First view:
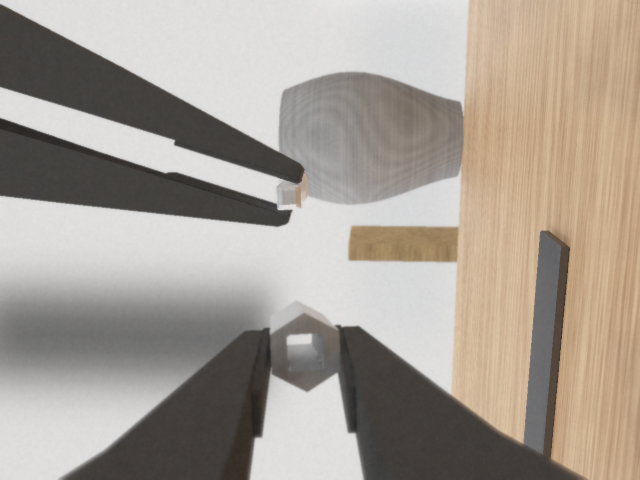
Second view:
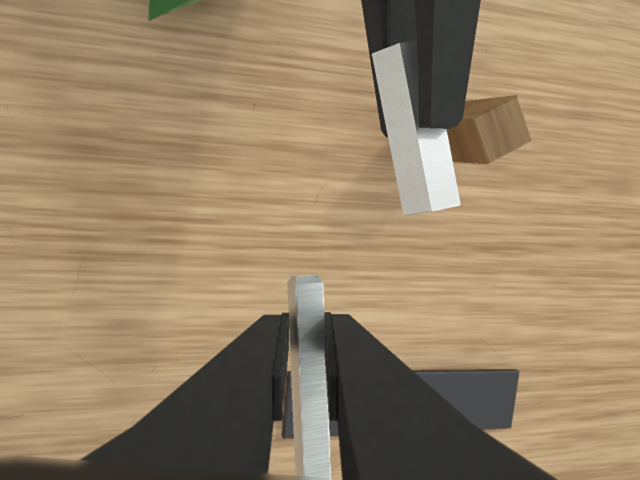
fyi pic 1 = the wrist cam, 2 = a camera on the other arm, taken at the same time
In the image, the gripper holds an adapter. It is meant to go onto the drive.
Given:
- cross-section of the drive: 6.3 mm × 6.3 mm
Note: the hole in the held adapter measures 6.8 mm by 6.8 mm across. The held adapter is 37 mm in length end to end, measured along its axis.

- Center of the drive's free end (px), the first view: x=288, y=197
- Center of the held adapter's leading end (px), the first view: x=297, y=330
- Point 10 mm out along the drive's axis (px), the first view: x=288, y=199
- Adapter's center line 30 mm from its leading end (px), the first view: x=303, y=347
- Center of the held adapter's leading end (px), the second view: x=431, y=210
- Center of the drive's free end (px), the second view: x=304, y=275
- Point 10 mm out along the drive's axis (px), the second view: x=302, y=229
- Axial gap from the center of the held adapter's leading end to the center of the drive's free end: 12.8 mm
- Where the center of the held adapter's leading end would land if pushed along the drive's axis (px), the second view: x=433, y=264
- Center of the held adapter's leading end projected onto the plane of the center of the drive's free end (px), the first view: x=297, y=317

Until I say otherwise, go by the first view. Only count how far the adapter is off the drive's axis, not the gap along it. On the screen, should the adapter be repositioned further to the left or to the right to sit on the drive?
It should be repositioned further to the left.

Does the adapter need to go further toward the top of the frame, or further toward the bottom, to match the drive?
Further toward the top

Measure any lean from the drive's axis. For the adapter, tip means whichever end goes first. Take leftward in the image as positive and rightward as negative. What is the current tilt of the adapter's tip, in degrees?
3°

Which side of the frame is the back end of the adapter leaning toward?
Right

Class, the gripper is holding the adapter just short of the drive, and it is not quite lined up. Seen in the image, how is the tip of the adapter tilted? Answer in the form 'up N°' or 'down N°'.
down 9°
